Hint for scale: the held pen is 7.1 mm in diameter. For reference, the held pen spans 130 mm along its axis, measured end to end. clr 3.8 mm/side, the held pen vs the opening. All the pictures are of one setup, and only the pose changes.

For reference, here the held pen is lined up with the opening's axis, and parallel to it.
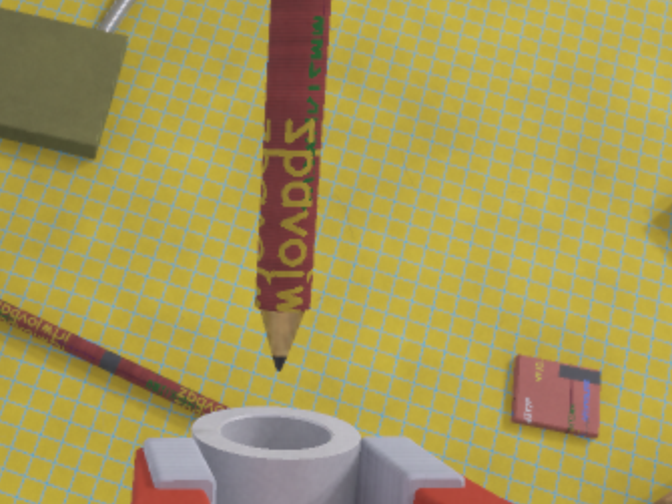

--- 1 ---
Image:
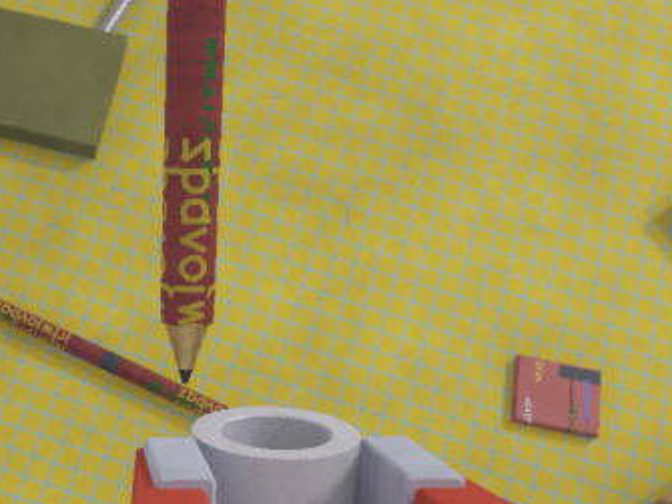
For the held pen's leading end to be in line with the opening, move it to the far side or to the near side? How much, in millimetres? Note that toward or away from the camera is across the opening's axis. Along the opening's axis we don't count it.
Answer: 0 mm
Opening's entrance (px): (275, 430)
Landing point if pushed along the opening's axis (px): (183, 426)
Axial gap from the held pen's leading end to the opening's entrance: 6 mm

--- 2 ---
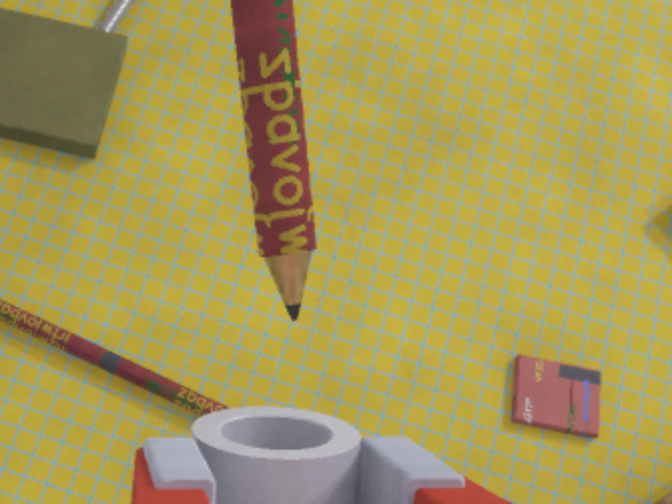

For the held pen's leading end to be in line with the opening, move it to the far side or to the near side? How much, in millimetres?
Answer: Far side, 5 mm
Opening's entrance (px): (275, 430)
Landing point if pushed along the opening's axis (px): (286, 442)
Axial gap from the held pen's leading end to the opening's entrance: 16 mm

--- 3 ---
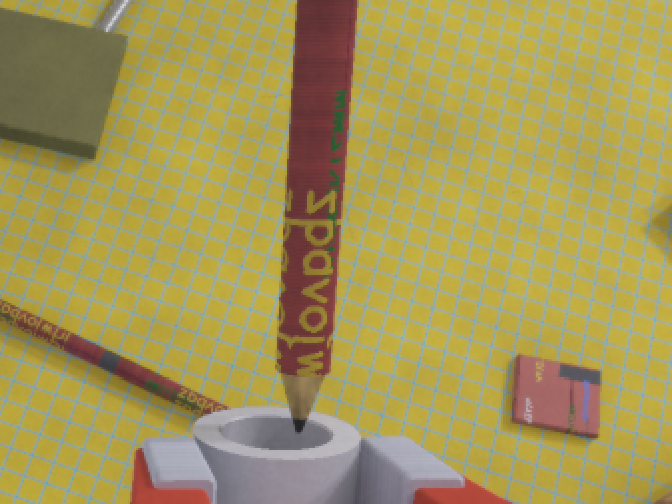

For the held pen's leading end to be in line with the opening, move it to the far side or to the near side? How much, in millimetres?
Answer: 0 mm
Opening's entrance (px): (275, 430)
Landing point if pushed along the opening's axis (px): (298, 433)
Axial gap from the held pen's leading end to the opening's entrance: 0 mm

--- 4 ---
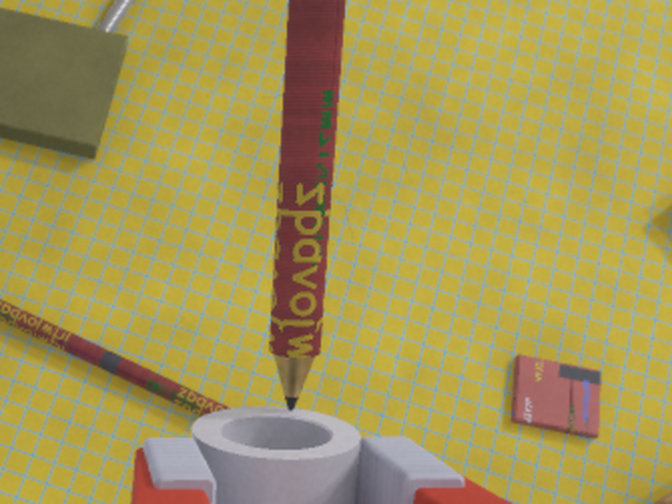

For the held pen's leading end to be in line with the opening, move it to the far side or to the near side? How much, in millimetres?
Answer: Near side, 10 mm
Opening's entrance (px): (275, 430)
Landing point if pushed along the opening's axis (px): (290, 410)
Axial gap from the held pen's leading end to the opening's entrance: 0 mm

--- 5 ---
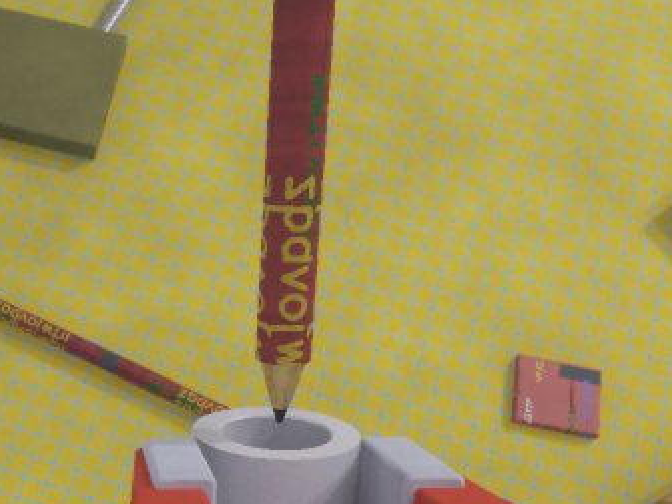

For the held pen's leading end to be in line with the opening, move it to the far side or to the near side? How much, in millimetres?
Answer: Far side, 2 mm
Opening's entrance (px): (275, 430)
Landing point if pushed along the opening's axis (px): (278, 436)
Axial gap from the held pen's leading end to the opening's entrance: 2 mm

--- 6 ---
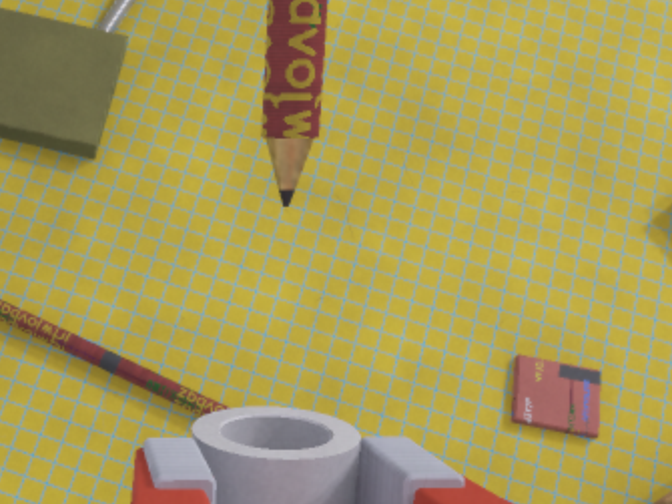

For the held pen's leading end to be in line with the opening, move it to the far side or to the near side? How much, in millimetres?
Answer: Near side, 2 mm
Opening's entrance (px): (275, 430)
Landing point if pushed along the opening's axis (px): (272, 426)
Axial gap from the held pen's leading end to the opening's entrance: 30 mm

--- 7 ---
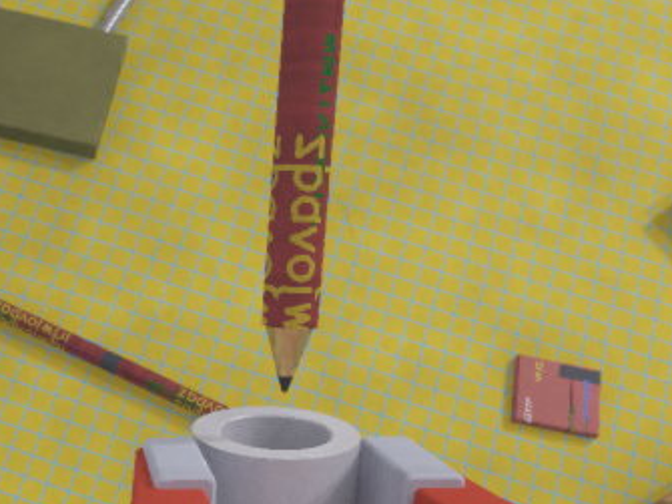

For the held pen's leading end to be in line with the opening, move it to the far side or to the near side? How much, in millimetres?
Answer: Far side, 3 mm
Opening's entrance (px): (275, 430)
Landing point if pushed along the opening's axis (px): (281, 439)
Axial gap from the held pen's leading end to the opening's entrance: 7 mm
